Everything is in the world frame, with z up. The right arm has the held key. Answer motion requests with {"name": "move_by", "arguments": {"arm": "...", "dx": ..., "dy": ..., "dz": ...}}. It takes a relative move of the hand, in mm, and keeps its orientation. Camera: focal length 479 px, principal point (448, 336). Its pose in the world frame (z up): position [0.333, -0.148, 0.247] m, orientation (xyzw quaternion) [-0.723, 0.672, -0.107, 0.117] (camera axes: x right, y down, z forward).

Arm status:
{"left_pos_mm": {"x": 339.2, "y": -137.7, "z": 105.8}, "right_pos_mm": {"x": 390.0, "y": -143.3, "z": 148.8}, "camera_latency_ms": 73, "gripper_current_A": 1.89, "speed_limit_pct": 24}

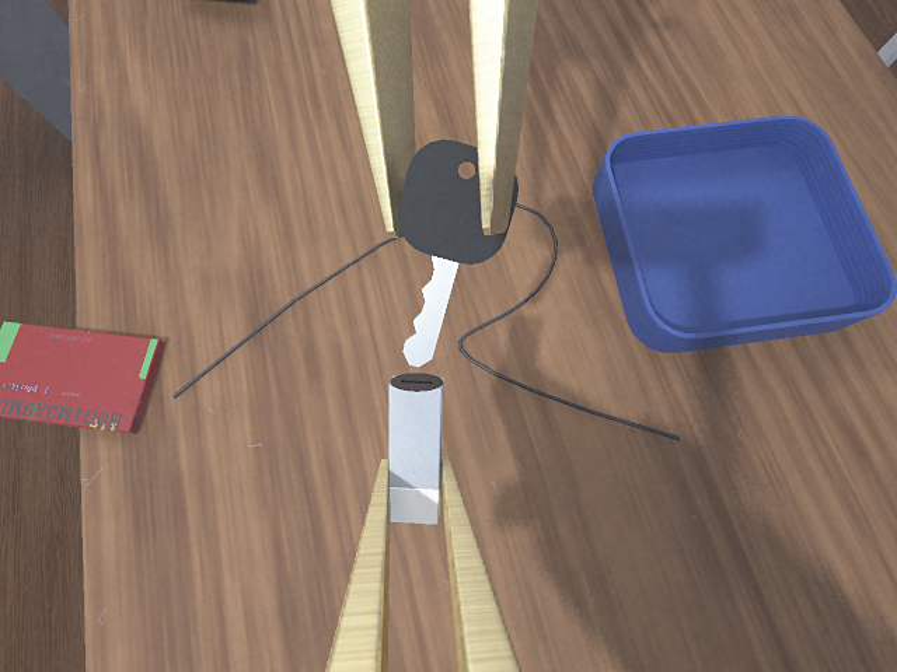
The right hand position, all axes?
{"x": 390.0, "y": -143.3, "z": 148.8}

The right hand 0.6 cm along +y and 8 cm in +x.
{"name": "move_by", "arguments": {"arm": "right", "dx": 80.0, "dy": 6.0, "dz": 0.0}}
